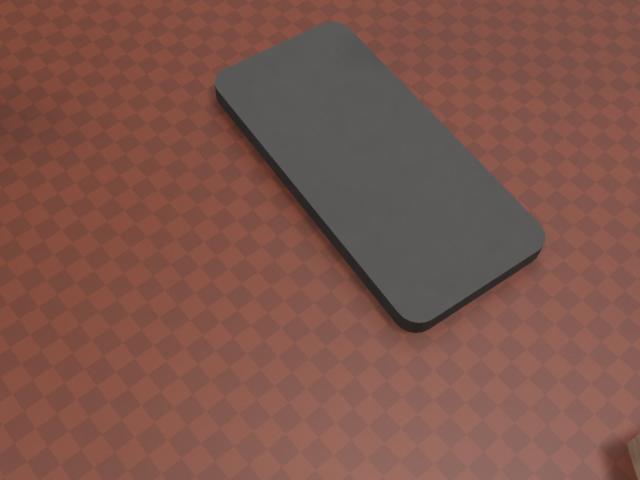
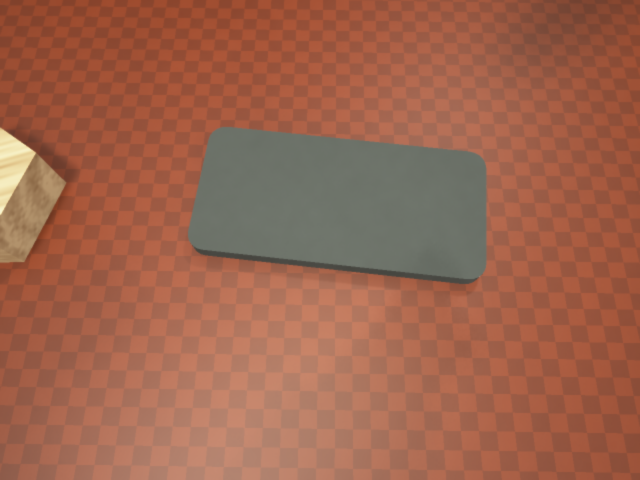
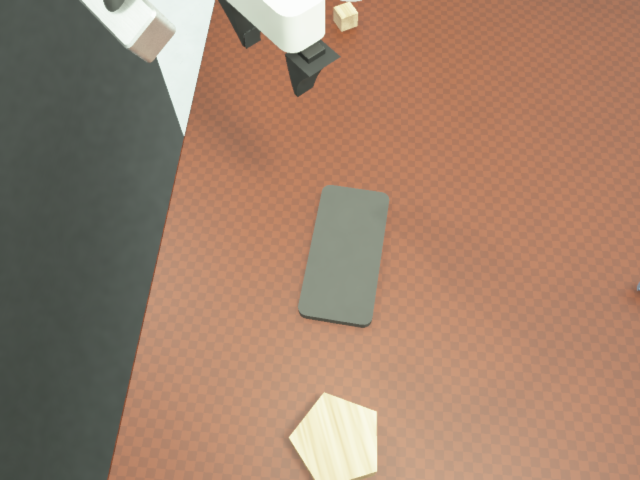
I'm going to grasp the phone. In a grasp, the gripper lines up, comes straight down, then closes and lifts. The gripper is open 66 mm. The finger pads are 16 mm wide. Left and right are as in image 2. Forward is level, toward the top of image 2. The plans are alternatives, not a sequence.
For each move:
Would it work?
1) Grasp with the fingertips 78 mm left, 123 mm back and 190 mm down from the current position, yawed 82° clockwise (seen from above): No
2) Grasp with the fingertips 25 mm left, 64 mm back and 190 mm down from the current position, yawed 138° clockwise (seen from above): No
